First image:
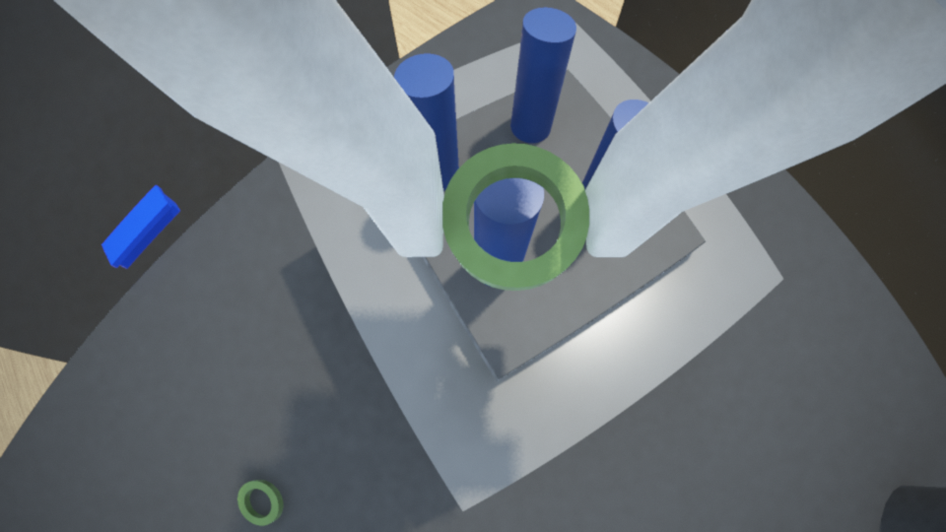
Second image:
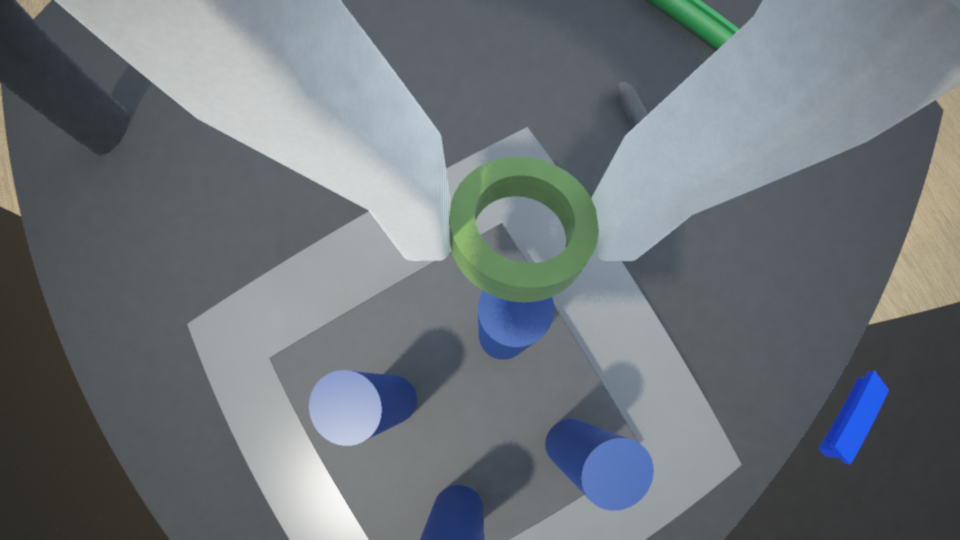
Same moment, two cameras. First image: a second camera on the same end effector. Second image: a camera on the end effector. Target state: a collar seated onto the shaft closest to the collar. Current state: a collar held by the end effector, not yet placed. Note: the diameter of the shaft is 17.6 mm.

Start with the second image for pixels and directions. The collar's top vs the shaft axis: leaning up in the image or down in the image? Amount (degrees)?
up, 10 degrees

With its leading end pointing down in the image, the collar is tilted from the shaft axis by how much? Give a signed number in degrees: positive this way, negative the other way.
10

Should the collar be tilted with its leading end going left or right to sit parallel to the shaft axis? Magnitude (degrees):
right, 4 degrees

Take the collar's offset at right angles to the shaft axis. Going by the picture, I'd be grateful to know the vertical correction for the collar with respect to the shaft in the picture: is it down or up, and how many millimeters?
Down, 13.4 mm

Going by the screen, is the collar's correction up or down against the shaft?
The correction is down on the screen.
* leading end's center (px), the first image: [515, 221]
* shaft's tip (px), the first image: [509, 191]
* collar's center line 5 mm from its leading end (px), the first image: [515, 216]
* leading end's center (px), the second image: [520, 236]
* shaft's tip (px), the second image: [516, 308]
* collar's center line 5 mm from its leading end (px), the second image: [523, 224]
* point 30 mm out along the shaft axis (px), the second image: [530, 279]
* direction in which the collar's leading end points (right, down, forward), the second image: [-0.06, 0.40, 0.91]
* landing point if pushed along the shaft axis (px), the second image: [515, 252]
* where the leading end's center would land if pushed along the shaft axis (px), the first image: [510, 241]

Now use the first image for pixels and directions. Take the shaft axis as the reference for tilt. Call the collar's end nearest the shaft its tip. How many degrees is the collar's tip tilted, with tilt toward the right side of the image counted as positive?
2°

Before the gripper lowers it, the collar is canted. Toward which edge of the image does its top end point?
Left
